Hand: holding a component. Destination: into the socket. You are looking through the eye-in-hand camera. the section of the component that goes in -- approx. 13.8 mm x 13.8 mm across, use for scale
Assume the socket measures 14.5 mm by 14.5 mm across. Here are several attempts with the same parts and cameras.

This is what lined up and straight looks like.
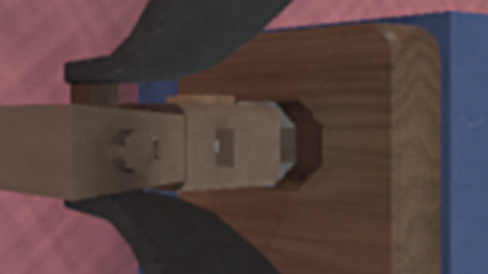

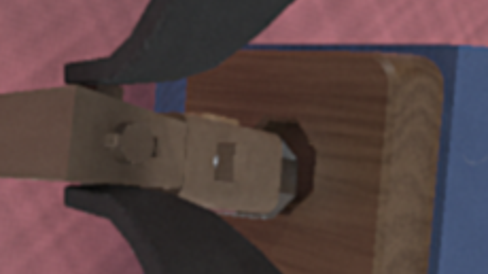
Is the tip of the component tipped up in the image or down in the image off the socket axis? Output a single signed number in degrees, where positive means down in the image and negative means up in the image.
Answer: 7
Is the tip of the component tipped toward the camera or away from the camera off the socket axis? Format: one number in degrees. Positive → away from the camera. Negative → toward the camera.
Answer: 5
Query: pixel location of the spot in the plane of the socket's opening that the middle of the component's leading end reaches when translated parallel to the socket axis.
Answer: x=273, y=177
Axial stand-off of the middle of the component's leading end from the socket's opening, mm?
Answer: 2.1 mm

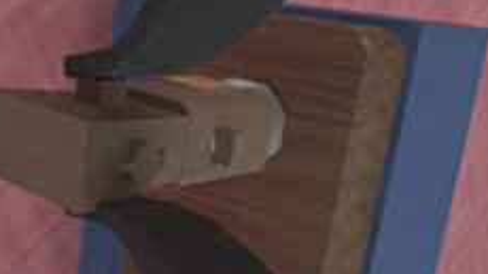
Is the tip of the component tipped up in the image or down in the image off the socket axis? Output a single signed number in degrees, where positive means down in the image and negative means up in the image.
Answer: -2
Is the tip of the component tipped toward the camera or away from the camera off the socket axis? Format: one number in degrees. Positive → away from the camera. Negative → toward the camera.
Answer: -1
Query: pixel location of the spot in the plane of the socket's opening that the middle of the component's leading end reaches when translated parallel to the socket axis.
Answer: x=284, y=120
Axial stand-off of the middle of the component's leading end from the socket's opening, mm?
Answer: 9.8 mm

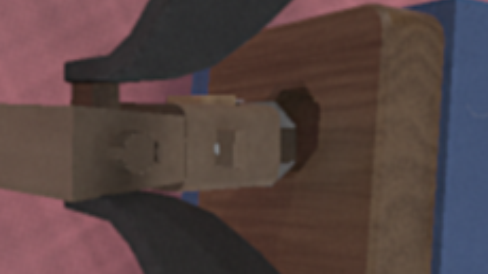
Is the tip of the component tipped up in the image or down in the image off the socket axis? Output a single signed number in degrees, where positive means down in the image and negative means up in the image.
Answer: -7
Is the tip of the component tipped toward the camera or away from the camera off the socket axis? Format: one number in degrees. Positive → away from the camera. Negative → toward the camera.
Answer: 14
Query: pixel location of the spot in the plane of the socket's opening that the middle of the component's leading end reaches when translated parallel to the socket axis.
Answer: x=283, y=145
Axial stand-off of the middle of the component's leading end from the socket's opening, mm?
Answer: 4.2 mm

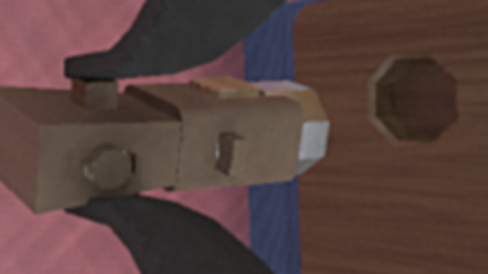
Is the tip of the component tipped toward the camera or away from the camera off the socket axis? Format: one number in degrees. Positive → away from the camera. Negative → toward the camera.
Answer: -12
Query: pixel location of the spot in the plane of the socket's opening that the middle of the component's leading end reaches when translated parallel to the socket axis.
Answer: x=410, y=118
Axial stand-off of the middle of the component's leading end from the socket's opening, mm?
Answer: 27.6 mm

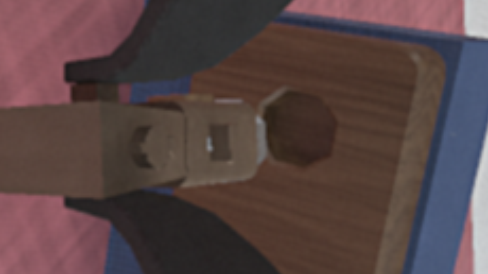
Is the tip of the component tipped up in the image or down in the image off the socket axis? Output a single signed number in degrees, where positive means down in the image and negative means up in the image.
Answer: 3
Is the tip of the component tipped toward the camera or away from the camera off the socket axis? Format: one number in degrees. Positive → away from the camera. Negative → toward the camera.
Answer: -1
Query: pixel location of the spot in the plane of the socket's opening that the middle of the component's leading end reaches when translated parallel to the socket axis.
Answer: x=303, y=129
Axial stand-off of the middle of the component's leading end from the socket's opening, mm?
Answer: 26.6 mm

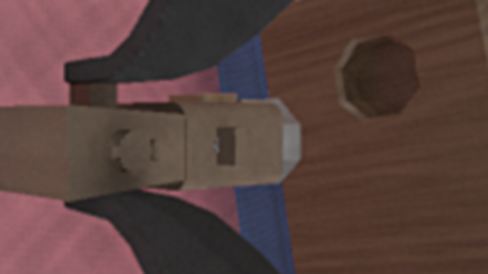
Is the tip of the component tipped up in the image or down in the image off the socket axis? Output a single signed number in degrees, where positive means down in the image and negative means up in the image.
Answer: 0
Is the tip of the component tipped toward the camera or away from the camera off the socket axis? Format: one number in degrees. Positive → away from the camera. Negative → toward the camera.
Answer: -1
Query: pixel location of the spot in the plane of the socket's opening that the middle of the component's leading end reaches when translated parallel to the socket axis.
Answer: x=383, y=137
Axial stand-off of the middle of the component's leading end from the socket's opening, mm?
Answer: 30.1 mm

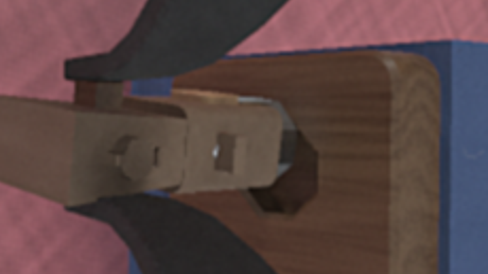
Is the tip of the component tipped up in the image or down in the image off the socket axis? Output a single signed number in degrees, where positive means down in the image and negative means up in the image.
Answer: -1
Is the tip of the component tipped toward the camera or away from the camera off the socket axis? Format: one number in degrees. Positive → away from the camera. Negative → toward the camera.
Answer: 0
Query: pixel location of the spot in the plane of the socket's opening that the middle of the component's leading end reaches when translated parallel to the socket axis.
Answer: x=263, y=140
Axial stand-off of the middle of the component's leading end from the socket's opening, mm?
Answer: 0.3 mm
